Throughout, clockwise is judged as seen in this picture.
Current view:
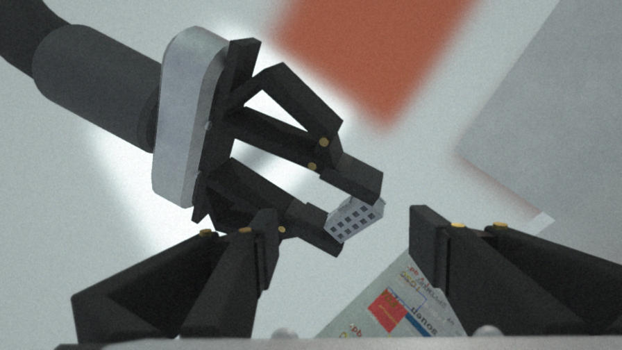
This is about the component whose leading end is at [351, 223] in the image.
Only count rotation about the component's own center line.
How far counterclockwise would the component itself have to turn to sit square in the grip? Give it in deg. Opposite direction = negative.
19
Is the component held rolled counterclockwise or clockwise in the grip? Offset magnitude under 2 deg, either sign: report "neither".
Clockwise
